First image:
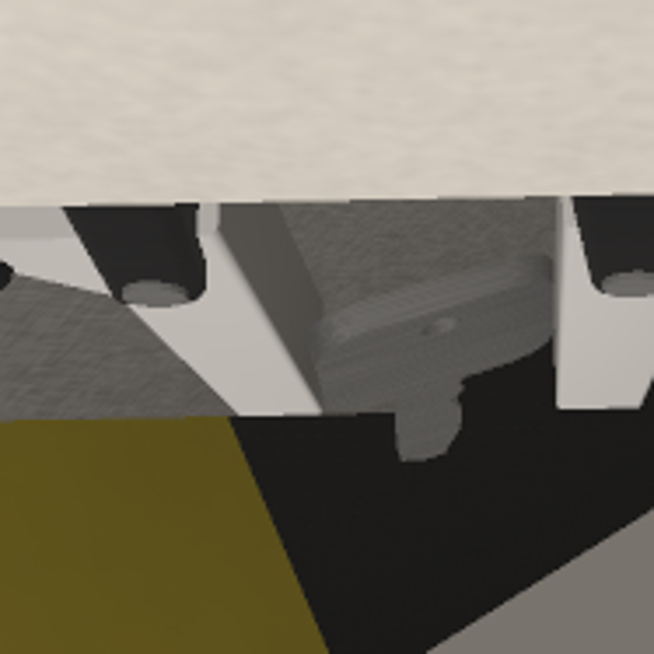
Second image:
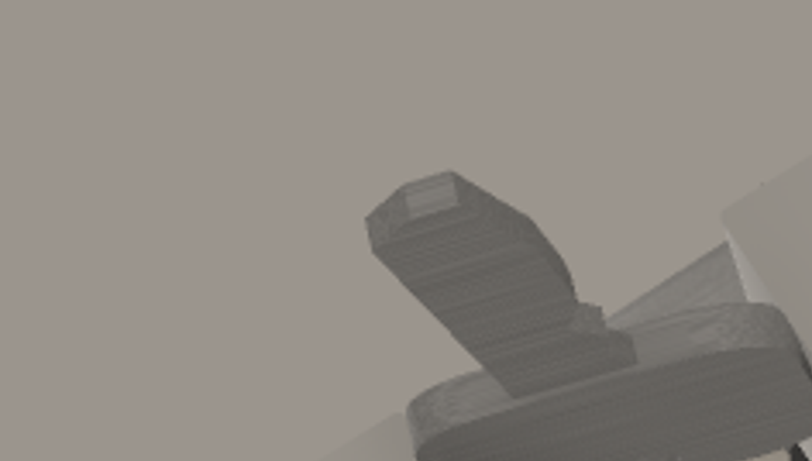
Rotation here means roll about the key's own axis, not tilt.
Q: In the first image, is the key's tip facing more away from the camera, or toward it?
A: away

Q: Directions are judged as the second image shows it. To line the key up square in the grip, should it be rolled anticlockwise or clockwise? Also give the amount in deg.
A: anticlockwise, 18 deg
